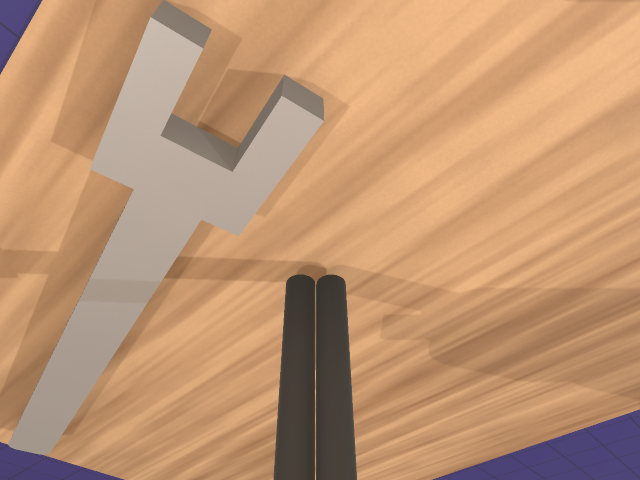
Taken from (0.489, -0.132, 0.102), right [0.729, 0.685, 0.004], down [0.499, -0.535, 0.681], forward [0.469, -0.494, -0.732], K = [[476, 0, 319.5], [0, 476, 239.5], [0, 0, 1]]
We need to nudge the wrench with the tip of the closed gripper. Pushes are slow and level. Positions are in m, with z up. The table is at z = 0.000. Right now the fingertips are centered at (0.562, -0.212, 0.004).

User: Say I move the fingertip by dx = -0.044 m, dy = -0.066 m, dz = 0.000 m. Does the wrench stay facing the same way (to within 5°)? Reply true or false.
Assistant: true

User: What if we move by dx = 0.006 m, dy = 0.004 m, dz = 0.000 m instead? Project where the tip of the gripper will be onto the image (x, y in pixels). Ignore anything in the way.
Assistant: (339, 284)
